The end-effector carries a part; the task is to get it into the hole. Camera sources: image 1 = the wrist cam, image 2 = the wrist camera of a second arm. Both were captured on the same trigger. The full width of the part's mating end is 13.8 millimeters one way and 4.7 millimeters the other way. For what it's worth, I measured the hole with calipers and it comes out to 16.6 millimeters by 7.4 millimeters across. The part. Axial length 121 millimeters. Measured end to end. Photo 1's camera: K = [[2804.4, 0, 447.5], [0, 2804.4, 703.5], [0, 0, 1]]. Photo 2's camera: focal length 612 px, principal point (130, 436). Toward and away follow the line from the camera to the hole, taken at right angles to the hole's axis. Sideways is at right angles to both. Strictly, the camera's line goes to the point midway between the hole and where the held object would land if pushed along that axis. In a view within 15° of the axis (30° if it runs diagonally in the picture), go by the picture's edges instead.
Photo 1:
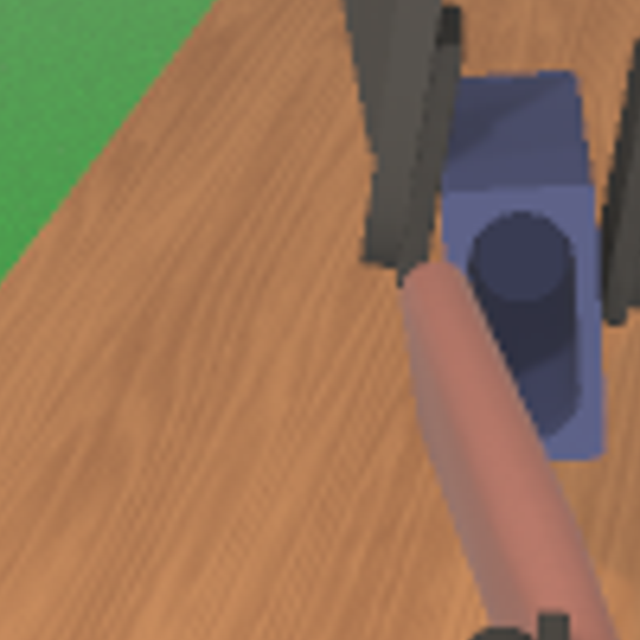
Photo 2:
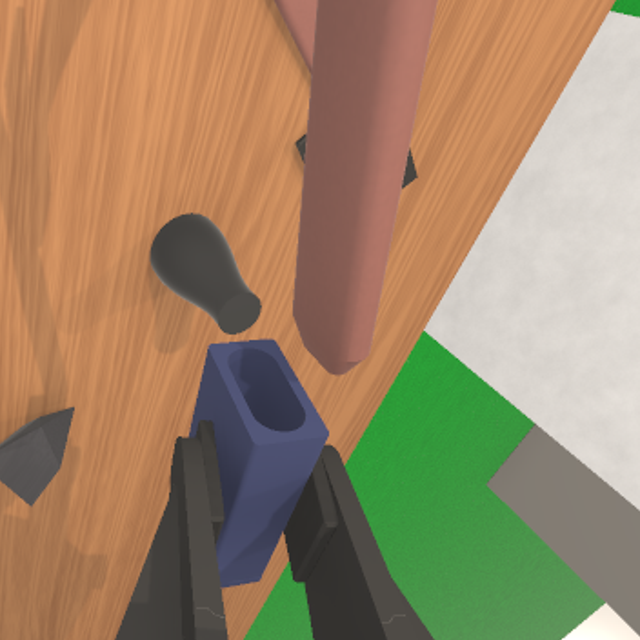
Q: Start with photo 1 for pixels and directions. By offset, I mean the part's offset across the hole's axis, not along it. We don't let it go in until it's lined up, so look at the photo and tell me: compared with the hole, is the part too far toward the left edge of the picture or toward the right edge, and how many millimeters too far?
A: Toward the left edge, 6.2 mm
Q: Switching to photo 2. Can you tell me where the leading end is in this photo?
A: (325, 356)
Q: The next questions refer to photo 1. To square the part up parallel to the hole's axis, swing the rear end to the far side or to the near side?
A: Near side
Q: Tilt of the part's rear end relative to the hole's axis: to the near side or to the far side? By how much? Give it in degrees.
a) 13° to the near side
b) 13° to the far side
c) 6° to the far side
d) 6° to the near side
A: c
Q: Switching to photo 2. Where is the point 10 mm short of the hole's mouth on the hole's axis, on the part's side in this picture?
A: (284, 328)
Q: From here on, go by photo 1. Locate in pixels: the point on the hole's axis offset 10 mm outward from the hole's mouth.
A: (527, 372)
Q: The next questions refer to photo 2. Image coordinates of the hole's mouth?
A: (265, 387)
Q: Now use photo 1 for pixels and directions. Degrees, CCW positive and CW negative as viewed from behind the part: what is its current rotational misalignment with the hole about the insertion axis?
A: 4°
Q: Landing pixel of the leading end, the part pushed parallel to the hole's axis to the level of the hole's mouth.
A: (436, 308)
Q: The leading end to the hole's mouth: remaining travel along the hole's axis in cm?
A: 0.63 cm
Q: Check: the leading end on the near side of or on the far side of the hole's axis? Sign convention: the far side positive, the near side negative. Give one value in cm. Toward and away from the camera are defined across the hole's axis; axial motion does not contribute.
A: -0.14
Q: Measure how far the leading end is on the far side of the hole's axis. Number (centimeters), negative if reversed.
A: -0.14
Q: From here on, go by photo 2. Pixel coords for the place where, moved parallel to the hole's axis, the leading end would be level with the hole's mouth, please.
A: (311, 391)
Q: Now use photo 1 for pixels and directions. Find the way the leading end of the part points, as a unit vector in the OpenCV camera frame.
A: [-0.16, -0.50, 0.85]
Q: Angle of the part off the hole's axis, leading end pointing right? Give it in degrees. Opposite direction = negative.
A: -10
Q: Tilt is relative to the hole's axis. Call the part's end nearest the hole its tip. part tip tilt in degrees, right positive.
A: -10
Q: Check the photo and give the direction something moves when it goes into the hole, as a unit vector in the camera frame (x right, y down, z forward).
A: [0.01, -0.41, 0.91]
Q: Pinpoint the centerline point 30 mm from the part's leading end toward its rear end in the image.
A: (515, 535)
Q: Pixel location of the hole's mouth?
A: (525, 328)
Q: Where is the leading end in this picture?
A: (434, 335)
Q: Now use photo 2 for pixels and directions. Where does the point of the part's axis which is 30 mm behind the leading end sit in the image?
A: (359, 102)
